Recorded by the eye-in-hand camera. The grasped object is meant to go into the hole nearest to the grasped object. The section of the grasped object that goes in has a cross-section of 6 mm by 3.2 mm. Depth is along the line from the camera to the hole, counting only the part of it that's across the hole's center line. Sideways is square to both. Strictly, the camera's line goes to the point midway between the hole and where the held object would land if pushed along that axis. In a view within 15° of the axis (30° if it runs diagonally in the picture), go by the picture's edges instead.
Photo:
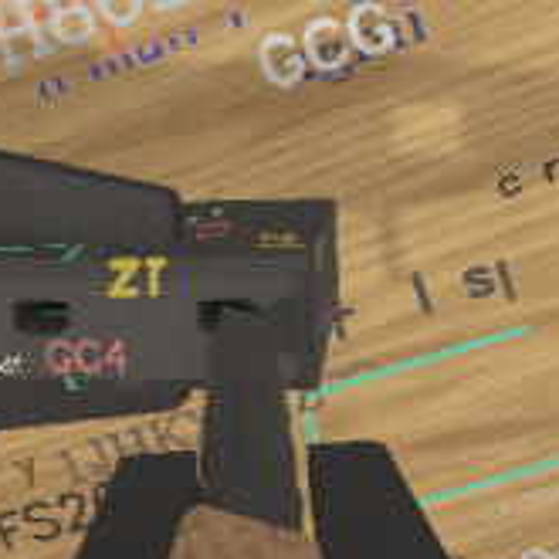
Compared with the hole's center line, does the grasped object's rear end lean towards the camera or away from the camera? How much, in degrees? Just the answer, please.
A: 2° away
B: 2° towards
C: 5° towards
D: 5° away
C
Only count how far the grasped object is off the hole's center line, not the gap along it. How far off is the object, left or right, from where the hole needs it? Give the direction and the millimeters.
2.0 mm right
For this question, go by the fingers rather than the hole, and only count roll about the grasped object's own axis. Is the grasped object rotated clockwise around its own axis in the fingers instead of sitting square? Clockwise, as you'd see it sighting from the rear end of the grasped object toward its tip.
yes
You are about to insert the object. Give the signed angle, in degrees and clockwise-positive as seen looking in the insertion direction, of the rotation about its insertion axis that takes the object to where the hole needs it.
-20°
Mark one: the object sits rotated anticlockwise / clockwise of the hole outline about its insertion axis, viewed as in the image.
clockwise
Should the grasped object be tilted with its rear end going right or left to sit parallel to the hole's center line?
left
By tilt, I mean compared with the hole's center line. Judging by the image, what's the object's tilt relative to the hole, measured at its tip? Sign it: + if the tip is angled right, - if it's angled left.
-8°
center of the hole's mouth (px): (227, 317)
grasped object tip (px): (242, 324)
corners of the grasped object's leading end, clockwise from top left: (223, 304), (270, 319), (262, 343), (214, 329)
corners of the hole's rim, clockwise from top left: (198, 301), (254, 301), (255, 333), (200, 334)
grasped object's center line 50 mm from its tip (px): (249, 508)
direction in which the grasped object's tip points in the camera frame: [-0.04, -0.13, 0.99]
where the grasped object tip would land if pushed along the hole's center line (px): (244, 321)
